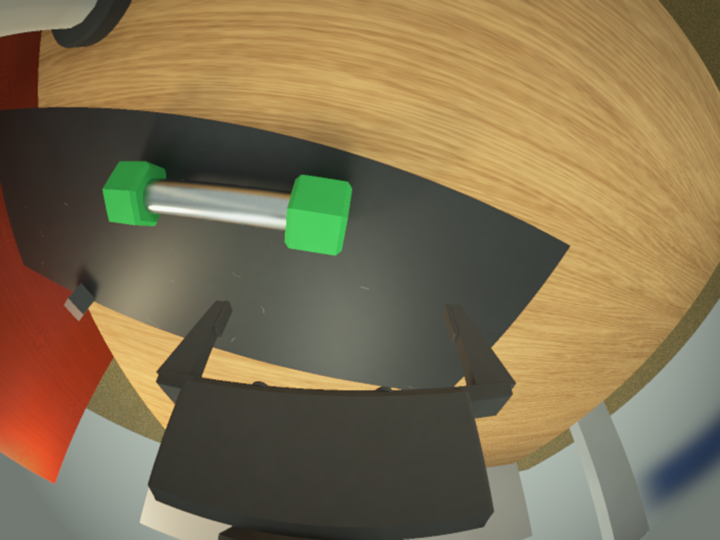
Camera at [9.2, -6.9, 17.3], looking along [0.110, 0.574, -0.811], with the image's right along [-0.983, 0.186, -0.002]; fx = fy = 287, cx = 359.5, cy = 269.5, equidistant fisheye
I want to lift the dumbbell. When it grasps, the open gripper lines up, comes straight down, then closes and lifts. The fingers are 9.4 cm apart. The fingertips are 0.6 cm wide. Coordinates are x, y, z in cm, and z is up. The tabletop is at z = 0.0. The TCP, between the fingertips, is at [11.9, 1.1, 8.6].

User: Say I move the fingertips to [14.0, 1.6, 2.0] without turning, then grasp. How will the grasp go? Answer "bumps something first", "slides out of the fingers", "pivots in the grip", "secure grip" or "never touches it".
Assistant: slides out of the fingers

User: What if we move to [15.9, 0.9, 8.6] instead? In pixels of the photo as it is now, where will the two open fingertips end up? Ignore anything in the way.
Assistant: [168, 310] and [350, 319]

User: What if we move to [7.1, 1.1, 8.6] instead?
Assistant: [331, 292] and [539, 291]
